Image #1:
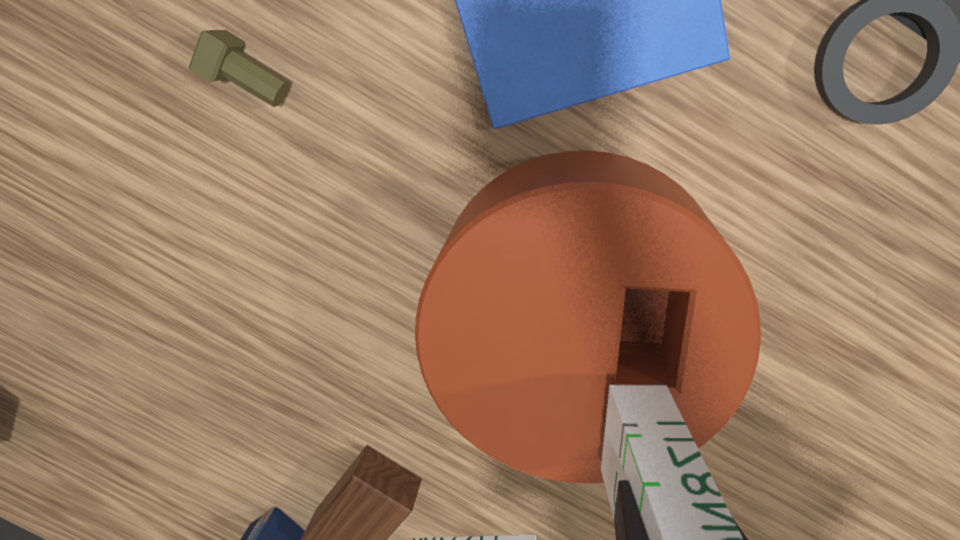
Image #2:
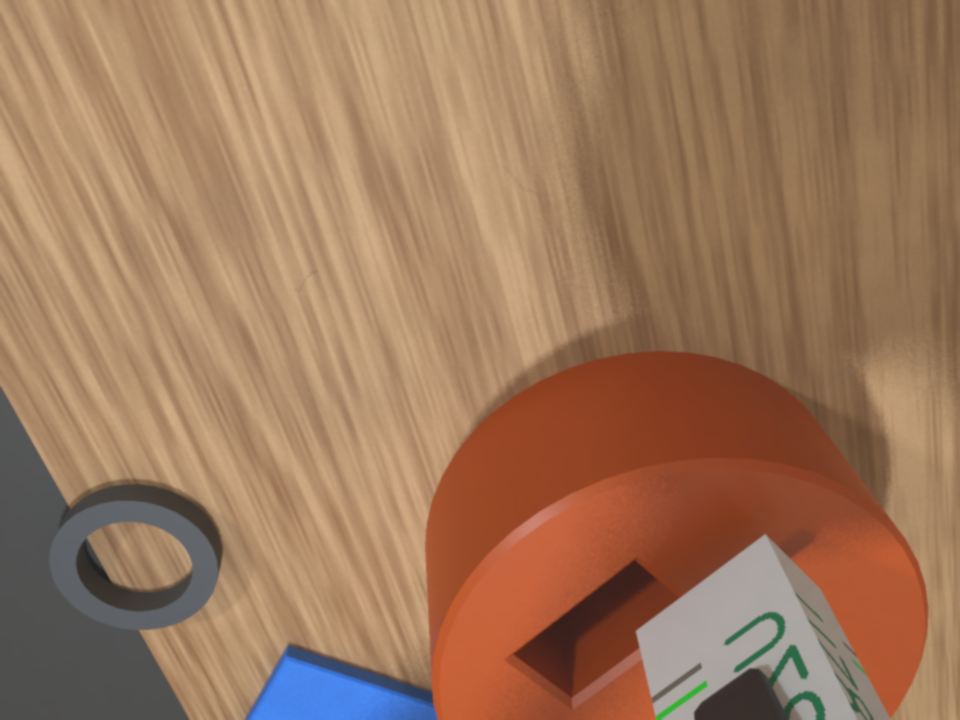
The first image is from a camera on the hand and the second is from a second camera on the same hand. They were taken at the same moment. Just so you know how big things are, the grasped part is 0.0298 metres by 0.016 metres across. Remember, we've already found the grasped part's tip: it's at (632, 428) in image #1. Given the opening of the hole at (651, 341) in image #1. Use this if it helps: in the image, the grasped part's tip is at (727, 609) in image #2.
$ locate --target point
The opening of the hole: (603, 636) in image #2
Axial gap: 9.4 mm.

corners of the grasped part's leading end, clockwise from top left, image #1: (609, 384), (666, 385), (654, 469), (600, 469)
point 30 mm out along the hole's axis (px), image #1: (668, 401)
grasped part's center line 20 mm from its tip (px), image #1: (649, 476)
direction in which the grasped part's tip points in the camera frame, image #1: [0.00, -0.38, 0.92]
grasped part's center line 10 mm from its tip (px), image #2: (740, 645)
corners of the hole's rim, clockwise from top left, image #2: (513, 659), (636, 564), (694, 613), (573, 703)
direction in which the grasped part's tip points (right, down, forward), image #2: [0.00, -0.38, 0.92]
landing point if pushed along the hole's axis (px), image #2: (712, 576)
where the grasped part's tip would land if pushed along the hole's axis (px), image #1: (629, 409)
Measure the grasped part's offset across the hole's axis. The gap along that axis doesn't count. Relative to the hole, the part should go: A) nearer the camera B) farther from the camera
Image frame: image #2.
B
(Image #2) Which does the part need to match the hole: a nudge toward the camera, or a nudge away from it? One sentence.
It needs a nudge away from the camera.
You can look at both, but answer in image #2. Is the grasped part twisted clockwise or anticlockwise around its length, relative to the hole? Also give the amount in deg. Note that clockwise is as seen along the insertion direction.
0°
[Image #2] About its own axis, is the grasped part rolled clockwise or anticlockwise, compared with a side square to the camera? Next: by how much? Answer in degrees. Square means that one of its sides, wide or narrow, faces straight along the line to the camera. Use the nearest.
22° anticlockwise
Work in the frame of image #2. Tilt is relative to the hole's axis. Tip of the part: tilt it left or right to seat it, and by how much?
Left by 3°
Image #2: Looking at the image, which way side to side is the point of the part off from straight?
Right
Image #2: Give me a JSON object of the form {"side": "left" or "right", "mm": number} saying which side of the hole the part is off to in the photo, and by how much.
{"side": "right", "mm": 23.5}
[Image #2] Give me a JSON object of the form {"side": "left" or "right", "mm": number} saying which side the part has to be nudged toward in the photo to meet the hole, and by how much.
{"side": "left", "mm": 23.5}
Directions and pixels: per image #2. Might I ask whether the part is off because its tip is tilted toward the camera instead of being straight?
No
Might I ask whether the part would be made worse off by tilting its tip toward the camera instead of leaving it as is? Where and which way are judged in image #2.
No
